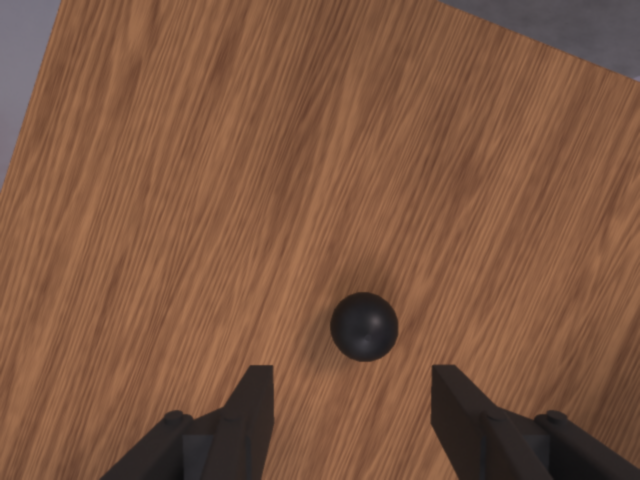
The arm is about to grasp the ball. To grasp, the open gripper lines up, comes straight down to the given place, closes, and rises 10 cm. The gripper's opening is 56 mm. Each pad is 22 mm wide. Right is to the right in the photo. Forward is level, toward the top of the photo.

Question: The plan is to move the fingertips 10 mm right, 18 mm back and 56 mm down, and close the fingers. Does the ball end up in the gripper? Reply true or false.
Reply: false

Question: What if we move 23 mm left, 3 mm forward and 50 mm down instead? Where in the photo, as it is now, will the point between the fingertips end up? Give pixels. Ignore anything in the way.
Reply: (297, 339)

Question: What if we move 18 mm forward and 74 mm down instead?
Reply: (342, 298)

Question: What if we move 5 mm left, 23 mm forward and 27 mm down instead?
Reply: (335, 310)

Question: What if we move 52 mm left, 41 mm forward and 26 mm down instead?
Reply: (223, 269)

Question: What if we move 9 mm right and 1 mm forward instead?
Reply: (377, 391)

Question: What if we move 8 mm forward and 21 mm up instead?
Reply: (357, 401)

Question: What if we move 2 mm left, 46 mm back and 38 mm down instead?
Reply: (341, 451)
